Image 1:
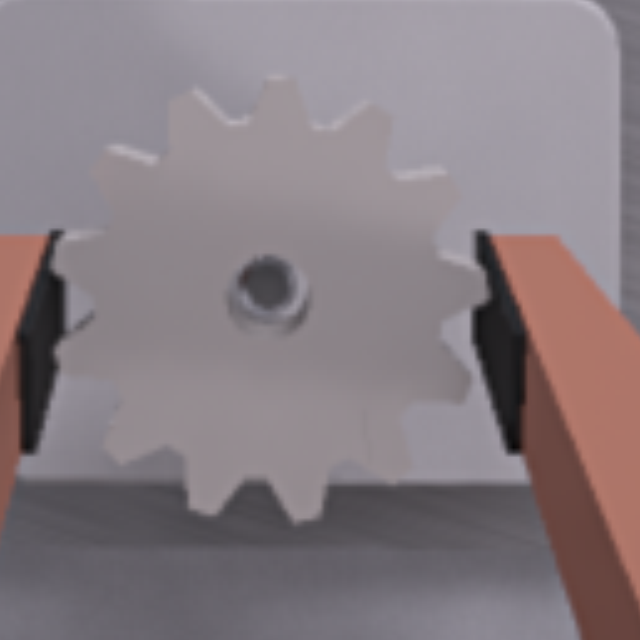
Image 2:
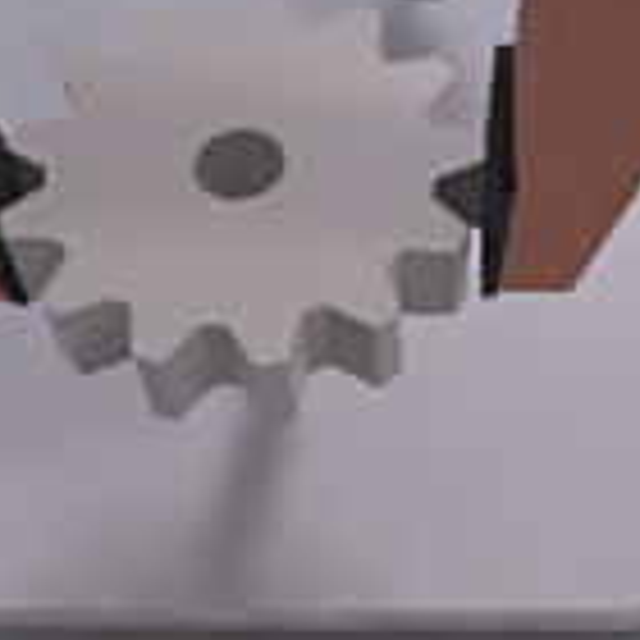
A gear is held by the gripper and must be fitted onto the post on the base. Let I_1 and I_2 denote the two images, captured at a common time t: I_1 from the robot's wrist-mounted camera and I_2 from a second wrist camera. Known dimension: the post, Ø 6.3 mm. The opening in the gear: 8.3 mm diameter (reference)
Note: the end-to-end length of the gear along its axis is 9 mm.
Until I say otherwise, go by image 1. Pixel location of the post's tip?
x=267, y=287

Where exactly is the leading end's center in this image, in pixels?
x=267, y=283

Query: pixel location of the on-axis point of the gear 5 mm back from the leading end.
x=268, y=291

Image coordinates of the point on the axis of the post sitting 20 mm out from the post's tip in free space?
x=270, y=322

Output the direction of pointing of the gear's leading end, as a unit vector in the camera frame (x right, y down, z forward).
[0.01, 0.05, 1.00]

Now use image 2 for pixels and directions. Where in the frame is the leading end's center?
x=250, y=232

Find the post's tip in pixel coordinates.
x=254, y=261

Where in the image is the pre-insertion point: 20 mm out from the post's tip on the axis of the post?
x=228, y=103

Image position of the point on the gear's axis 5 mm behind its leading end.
x=244, y=194

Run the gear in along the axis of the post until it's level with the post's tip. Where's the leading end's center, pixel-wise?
x=254, y=254

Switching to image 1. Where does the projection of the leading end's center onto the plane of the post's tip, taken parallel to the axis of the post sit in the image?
x=267, y=278

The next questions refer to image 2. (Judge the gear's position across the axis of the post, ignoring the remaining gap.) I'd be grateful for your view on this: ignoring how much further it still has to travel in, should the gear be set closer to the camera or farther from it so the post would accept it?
closer

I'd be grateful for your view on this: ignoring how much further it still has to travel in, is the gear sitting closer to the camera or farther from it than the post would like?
farther

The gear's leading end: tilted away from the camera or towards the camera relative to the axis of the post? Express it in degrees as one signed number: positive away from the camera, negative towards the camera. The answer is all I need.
0

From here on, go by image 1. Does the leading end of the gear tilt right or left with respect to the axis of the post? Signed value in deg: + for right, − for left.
0
